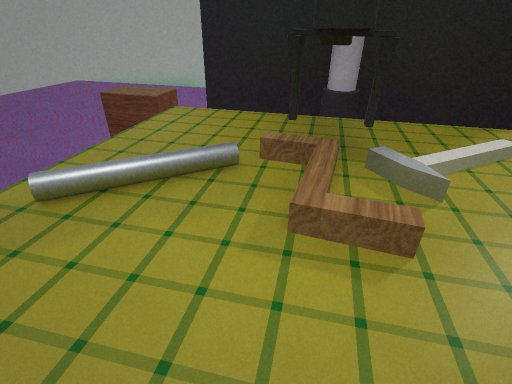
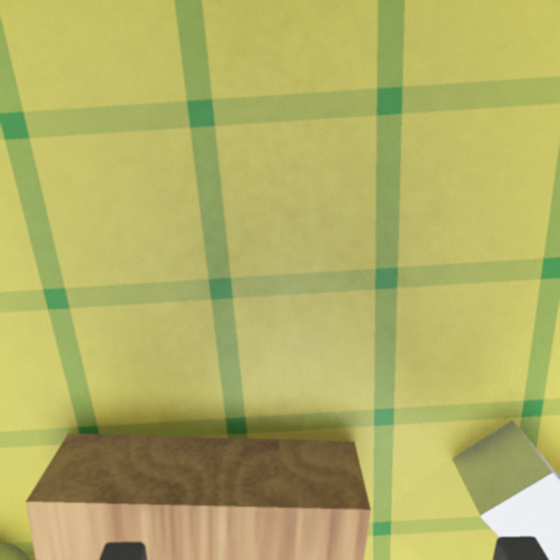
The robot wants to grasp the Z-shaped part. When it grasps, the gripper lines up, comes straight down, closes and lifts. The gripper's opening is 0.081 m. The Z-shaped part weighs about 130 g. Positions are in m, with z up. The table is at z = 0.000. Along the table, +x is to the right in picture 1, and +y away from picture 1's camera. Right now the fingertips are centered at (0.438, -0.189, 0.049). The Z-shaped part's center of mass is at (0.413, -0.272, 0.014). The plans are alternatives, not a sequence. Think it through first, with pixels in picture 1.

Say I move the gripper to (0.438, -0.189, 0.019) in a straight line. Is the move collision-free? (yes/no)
Path of the gripper's tip: (329, 121) to (326, 144)
Height above the table: 0.049 m to 0.019 m
After 0.021 m, a finger hits the Z-shaped part at (287, 135).
Answer: no

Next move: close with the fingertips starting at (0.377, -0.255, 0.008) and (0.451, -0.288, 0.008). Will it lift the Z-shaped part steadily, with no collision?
Open fingertips: (281, 175) and (358, 190)
Their height above the table: 0.008 m
Way in: clear.
The fingers overlap it by 0.021 m from their tips.
Width at the pads: 0.026 m
Once gripped, the pads press on it about 5° from head-on.
Weight: about 130 g
Center of mass: (318, 177), 0.001 m horizontally from the middle of where it's gripped
The pads can hold that.
Answer: Yes

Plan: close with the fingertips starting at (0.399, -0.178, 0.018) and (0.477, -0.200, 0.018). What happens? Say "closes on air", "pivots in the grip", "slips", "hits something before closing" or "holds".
Open fingertips: (294, 142) and (359, 149)
Their height above the table: 0.018 m
Way in: a finger hits the Z-shaped part at (287, 135).
Answer: hits something before closing

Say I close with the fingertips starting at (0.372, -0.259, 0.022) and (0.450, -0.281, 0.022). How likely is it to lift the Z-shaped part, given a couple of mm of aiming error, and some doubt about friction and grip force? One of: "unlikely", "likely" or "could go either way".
Open fingertips: (278, 164) and (358, 175)
Their height above the table: 0.022 m
Way in: clear.
The fingers overlap it by 0.007 m from their tips.
Width at the pads: 0.025 m
Once gripped, the pads press on it head-on.
Weight: about 130 g
Center of mass: (318, 177), 0.001 m horizontally from the middle of where it's gripped
The pads can hold that.
Answer: likely

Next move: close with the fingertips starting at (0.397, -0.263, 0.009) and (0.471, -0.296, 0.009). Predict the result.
Open fingertips: (301, 178) and (381, 194)
Their height above the table: 0.009 m
Way in: clear.
The fingers overlap it by 0.020 m from their tips.
Width at the pads: 0.026 m
Once gripped, the pads press on it head-on.
Weight: about 130 g
Center of mass: (318, 177), 0.001 m horizontally from the middle of where it's gripped
The pads can hold that.
Answer: It's held firmly, and lifts cleanly.

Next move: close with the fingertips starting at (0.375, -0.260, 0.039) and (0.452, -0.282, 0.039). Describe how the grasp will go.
Open fingertips: (281, 149) and (364, 159)
Their height above the table: 0.039 m
Way in: clear.
Between the pads: nothing. They close 0.010 m short of it.
Answer: The fingers miss it, and close on air.
